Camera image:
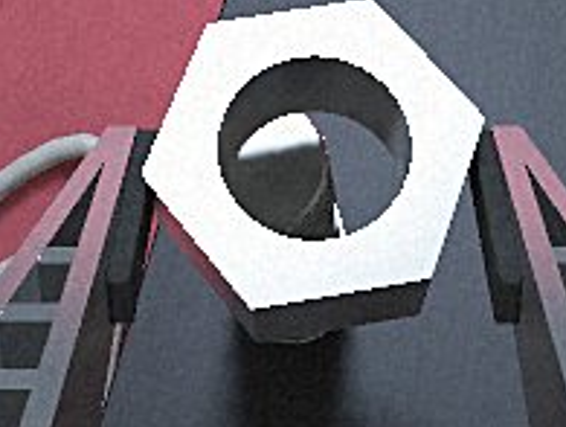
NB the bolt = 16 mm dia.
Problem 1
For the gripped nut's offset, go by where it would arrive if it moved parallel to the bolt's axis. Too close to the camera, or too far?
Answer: Too close.
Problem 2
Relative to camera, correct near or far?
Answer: Far
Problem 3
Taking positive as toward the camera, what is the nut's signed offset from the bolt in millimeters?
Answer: +7.7 mm
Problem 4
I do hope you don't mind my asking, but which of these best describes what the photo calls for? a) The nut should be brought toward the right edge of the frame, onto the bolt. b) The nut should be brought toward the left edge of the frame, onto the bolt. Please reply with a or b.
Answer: b
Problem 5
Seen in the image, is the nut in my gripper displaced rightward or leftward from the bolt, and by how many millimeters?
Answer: Rightward, 5.0 mm
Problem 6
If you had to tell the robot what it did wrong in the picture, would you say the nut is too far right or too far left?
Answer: I'd say it's too far right.
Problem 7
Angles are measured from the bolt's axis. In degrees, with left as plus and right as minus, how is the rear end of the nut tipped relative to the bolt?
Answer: -3.8°
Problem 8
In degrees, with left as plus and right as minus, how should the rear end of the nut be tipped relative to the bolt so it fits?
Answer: +3.8°
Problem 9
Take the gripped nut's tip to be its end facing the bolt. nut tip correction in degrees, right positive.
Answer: 3.8
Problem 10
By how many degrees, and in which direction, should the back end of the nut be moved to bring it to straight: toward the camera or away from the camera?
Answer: 2.1°, away from the camera
